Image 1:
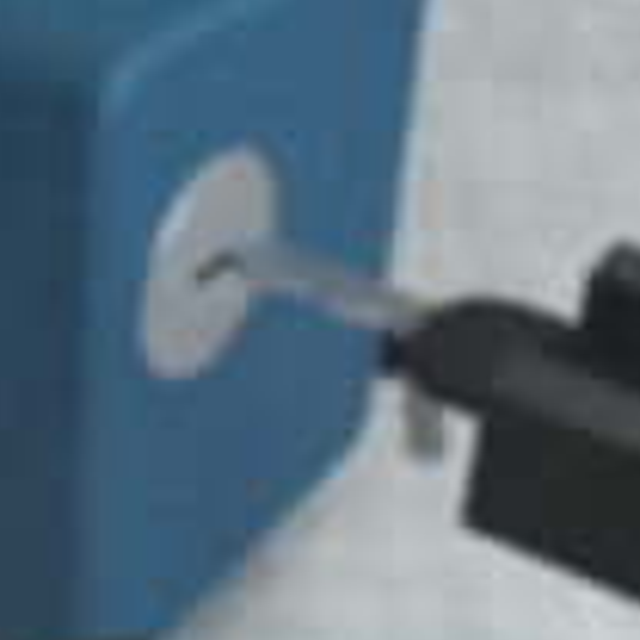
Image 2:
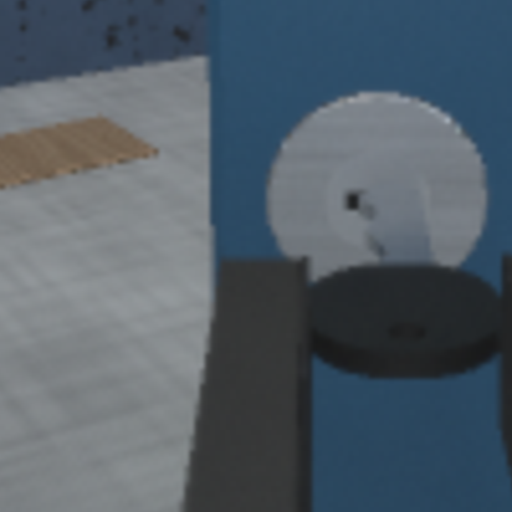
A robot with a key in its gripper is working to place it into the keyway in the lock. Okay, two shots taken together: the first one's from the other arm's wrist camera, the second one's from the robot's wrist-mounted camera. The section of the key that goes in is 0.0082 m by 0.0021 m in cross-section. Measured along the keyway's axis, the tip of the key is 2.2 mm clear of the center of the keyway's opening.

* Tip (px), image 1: [234, 253]
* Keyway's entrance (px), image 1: [212, 267]
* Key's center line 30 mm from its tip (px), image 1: [451, 339]
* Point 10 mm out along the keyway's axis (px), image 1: [281, 295]
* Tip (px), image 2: [387, 190]
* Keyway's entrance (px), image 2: [377, 201]
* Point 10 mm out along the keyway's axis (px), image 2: [380, 230]
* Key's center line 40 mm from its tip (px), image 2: [404, 331]
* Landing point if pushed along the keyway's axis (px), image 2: [387, 184]
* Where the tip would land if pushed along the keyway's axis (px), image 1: [219, 247]

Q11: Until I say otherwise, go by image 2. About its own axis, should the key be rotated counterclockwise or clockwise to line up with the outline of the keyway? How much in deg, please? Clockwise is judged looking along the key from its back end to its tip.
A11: Clockwise, 1°

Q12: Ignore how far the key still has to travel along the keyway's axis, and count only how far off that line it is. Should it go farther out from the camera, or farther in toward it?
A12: Farther out from the camera, 2 mm.

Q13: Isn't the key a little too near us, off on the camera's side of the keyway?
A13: Yes
